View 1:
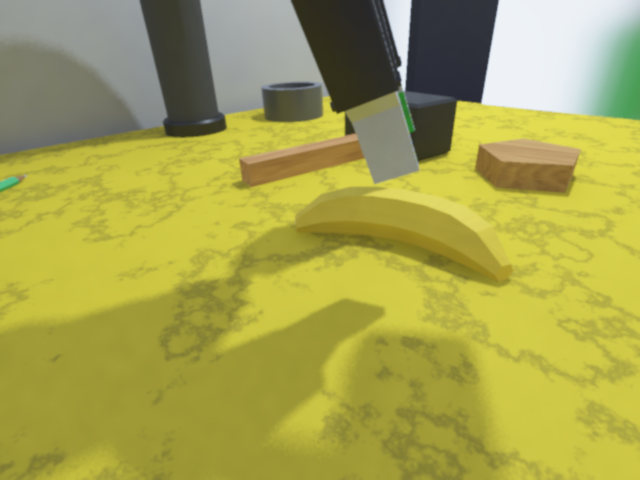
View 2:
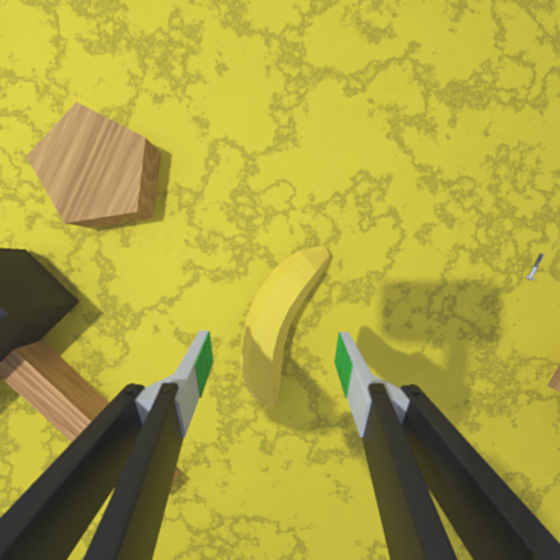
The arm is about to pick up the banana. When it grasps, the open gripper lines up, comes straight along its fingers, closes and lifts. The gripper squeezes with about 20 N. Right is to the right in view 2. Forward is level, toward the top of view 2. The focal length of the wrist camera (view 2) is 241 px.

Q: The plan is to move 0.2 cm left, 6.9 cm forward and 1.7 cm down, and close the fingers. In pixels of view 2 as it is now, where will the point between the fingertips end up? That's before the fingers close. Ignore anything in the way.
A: (270, 233)

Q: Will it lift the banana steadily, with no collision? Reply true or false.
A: false

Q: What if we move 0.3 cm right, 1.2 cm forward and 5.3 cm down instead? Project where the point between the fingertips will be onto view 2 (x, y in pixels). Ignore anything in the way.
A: (277, 309)

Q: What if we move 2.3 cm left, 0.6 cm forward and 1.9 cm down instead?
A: (239, 328)

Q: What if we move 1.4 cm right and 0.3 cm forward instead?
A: (297, 341)

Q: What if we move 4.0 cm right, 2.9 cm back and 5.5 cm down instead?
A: (322, 358)
